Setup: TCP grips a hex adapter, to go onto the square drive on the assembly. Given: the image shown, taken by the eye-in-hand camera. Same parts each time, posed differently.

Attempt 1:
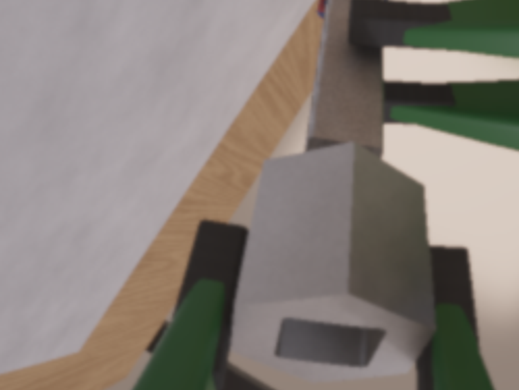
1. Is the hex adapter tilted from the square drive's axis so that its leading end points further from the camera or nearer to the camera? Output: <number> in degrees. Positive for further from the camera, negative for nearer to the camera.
0
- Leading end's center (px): (337, 201)

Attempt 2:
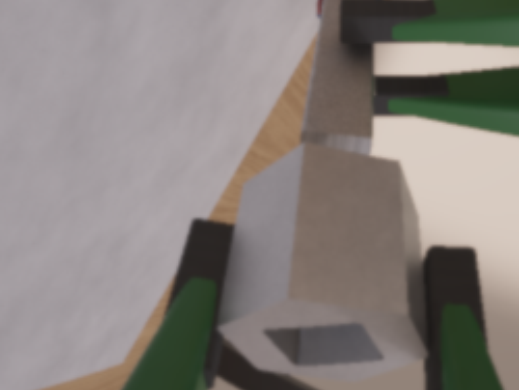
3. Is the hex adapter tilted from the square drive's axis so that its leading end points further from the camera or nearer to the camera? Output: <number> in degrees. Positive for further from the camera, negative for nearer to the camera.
-2
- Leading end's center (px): (332, 200)

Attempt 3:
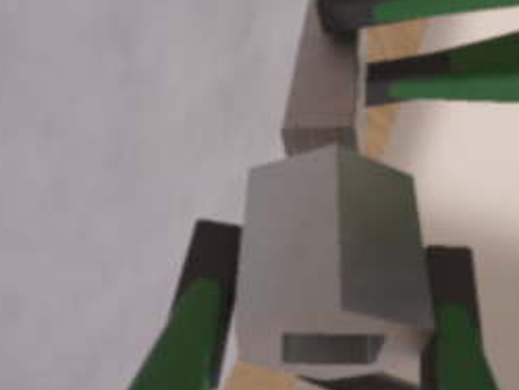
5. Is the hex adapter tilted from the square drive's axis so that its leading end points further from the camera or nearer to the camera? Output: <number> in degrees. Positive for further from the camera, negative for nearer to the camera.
-5
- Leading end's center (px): (328, 198)

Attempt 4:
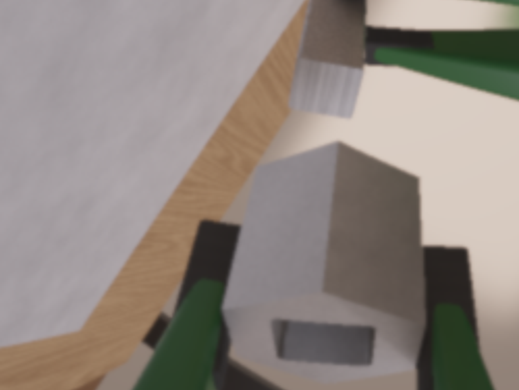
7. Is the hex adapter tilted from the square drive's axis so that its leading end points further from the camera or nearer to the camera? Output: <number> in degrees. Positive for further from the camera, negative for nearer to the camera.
0
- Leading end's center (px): (337, 201)

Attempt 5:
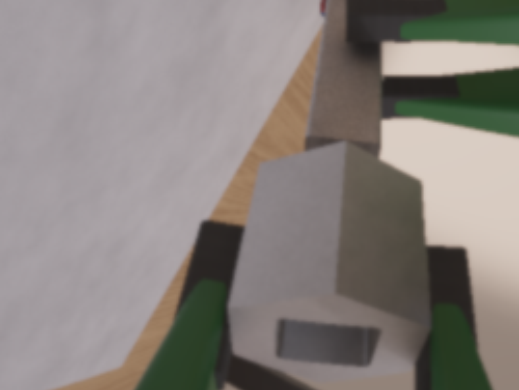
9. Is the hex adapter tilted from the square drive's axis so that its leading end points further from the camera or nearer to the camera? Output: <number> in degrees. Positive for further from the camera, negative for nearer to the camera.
0
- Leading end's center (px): (337, 201)
